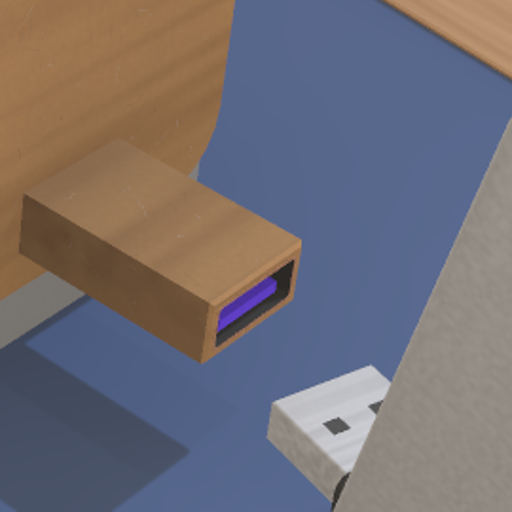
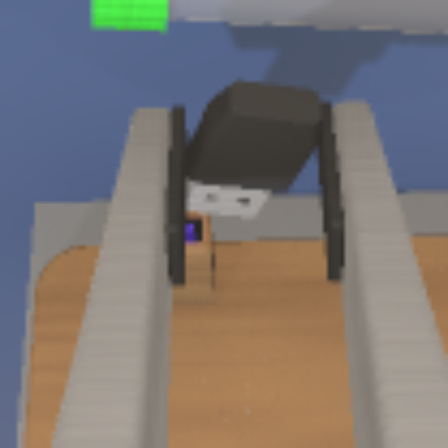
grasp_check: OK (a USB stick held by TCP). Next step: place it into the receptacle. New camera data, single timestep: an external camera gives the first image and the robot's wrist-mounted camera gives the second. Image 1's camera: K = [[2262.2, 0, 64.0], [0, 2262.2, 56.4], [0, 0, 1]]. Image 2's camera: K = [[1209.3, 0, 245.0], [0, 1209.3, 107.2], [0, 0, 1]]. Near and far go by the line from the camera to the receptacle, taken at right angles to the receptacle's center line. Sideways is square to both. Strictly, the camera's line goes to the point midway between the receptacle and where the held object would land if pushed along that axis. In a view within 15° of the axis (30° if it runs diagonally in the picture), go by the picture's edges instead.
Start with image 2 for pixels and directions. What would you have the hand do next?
Swing the USB stick's tail end 16° to the left and 3° away from the viewer, pivoting on its leading end. Move the USB stick 9 mm to the left and 3 mm away from the viewer. Then slide it straight in.
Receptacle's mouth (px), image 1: (254, 302)
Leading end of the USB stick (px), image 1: (318, 399)
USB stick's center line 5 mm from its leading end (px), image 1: (351, 431)
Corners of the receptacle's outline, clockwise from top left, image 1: (219, 309), (294, 257), (288, 296), (213, 349)
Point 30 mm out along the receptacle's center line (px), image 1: (506, 449)
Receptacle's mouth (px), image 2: (165, 230)
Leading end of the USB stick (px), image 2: (219, 202)
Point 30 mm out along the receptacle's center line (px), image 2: (151, 145)
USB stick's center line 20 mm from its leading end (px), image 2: (251, 144)
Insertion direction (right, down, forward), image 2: [0.02, 0.52, 0.85]
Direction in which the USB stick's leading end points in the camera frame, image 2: [-0.26, 0.50, 0.83]
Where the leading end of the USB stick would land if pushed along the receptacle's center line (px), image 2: (222, 240)
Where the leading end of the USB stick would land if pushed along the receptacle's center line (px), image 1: (197, 327)
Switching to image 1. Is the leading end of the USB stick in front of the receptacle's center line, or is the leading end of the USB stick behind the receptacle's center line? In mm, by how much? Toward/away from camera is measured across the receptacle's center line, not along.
9 mm in front
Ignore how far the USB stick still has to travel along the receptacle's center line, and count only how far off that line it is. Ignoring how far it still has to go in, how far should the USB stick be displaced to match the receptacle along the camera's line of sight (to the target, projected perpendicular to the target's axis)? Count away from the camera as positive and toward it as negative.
+9 mm
